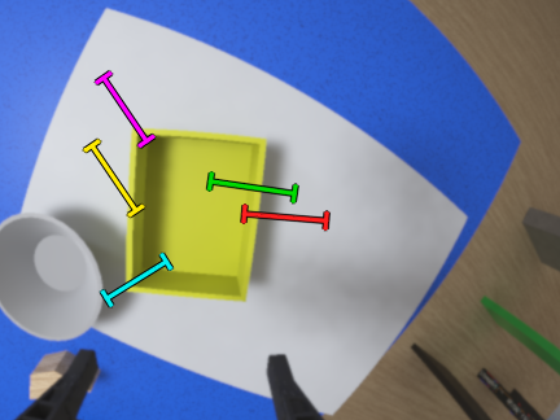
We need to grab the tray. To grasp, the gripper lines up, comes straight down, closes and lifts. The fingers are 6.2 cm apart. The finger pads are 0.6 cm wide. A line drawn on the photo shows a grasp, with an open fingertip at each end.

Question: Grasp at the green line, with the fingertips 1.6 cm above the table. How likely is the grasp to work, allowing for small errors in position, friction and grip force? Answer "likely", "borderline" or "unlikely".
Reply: likely
